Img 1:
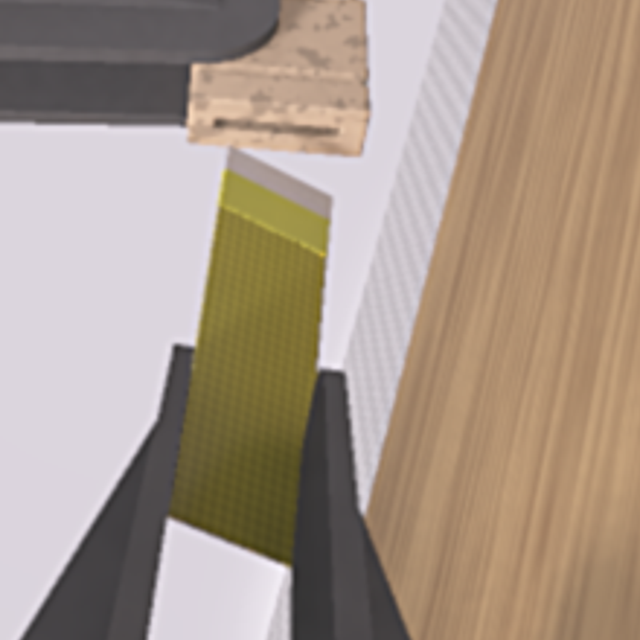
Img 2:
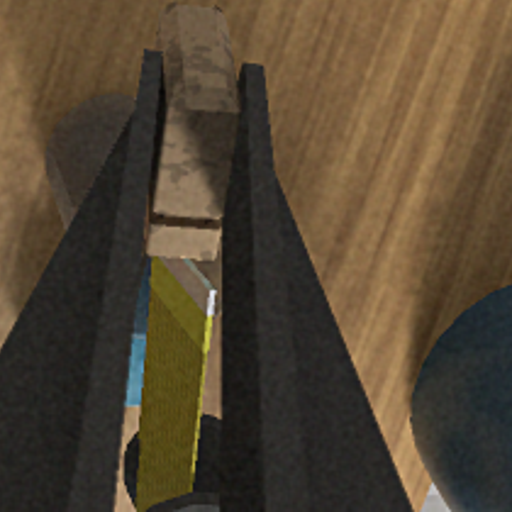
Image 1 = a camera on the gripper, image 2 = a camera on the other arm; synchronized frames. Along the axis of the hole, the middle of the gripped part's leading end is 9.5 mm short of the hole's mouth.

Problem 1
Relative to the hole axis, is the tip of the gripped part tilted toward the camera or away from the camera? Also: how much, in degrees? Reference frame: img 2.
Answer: 4 deg away
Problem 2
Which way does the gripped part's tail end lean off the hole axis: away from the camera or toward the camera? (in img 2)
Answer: Toward
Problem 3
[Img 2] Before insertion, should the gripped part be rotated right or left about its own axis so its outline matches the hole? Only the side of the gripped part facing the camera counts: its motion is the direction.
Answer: Left
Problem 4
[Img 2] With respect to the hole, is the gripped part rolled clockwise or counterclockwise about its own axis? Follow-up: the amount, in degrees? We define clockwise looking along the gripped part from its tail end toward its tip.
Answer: 26 deg clockwise
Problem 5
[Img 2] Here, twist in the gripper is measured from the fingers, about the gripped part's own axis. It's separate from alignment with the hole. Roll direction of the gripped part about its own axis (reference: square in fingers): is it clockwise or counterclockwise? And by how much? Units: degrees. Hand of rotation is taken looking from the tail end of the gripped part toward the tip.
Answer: 24 deg clockwise
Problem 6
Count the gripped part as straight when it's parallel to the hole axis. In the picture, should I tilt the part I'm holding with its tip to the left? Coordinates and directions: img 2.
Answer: No
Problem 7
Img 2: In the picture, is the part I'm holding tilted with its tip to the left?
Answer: Yes
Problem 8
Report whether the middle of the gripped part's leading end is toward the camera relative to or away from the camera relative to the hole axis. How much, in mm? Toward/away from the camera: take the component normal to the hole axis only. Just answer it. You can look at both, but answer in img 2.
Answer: 0.6 mm away
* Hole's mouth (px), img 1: (277, 129)
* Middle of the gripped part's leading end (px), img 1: (279, 172)
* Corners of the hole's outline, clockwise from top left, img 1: (215, 119), (340, 129), (338, 140), (214, 129)
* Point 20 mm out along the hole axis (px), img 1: (274, 250)
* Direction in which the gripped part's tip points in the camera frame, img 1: [0.14, -0.71, 0.69]
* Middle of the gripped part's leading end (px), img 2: (184, 256)
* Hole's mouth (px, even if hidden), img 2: (175, 200)
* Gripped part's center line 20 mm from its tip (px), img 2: (172, 374)
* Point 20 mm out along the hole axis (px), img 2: (157, 315)
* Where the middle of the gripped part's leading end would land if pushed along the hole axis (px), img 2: (193, 200)
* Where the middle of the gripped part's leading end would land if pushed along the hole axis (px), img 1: (280, 117)
